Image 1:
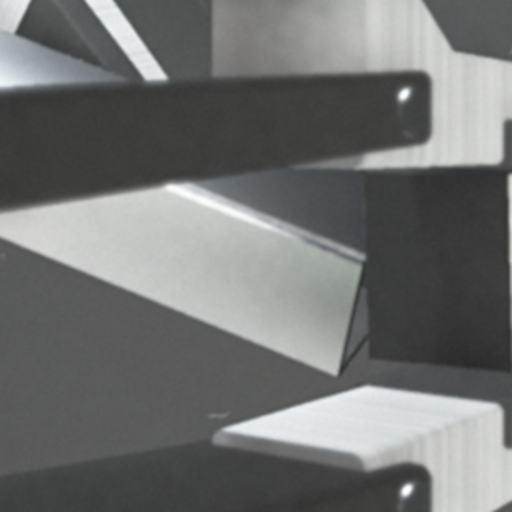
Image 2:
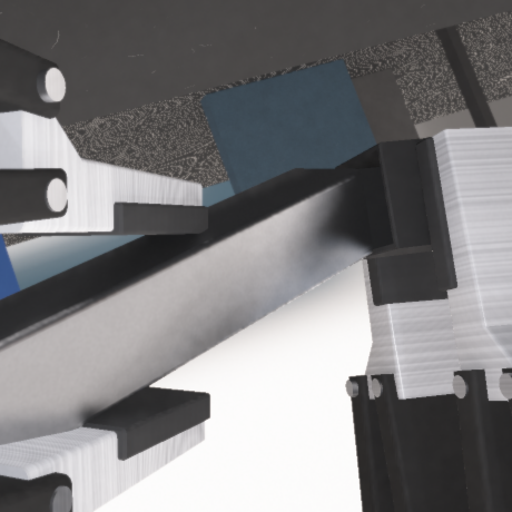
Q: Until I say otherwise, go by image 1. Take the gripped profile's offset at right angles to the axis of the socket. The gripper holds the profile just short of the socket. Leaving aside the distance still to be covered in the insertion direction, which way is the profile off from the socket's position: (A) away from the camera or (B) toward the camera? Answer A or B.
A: A
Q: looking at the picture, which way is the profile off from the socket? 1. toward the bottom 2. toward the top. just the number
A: 1
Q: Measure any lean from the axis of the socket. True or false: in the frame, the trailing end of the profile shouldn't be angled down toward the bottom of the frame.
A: False
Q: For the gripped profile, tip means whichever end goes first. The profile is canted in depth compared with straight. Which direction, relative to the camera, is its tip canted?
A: Away from the camera
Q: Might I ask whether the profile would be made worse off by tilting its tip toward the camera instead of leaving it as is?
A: No
